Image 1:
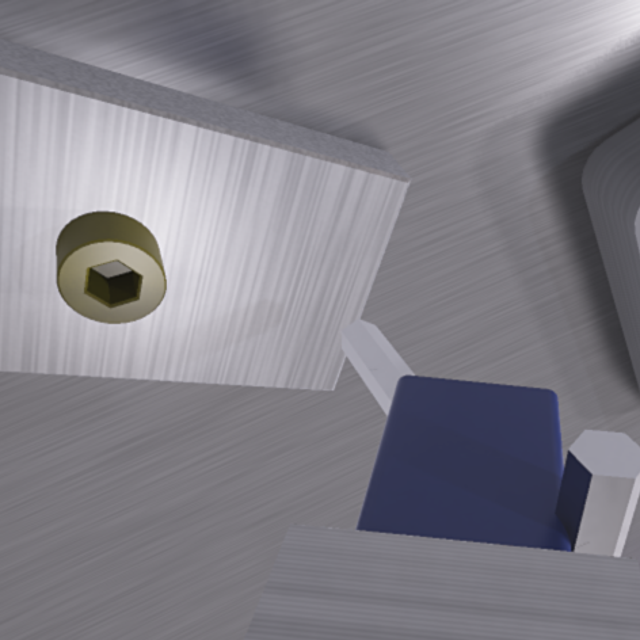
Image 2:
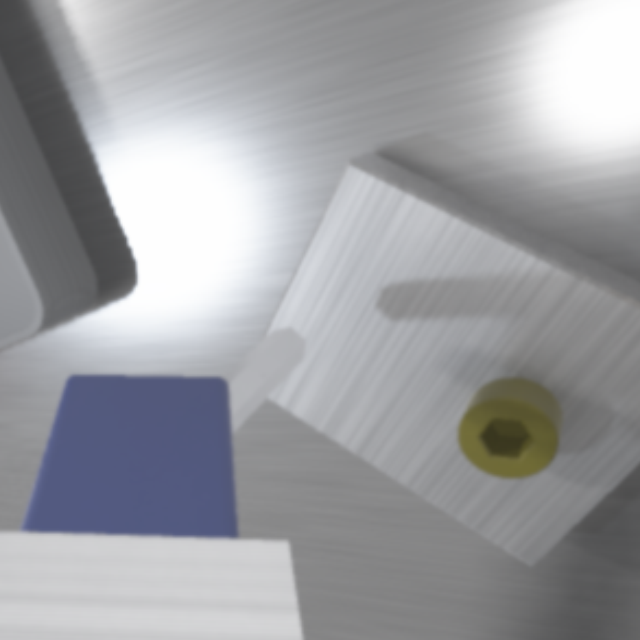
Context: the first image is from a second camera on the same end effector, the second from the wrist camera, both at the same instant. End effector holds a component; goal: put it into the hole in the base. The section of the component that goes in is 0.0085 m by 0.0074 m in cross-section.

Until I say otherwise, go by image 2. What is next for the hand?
Swing the component's tail end 3 degrees to the right and 7 degrees toward the top of the picture, pivoting on its tip. Twist it 17 degrees clockwise, as seen from its tail end. Shift the component 42 mm to the right and 15 mm toward the bottom of the picture. Then push it straight in.
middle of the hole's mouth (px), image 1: (113, 284)
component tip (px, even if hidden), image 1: (357, 335)
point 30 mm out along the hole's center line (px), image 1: (126, 387)
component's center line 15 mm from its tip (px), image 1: (384, 371)
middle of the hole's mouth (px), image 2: (505, 439)
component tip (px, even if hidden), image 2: (289, 343)
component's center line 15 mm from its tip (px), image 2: (255, 377)
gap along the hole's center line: 10 mm
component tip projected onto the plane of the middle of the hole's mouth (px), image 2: (306, 329)
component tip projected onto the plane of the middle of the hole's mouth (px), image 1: (343, 309)

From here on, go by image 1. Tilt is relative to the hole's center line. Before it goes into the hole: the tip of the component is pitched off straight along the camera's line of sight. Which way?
Away from the lens

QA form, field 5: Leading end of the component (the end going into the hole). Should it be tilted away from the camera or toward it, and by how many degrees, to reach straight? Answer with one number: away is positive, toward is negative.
-7°
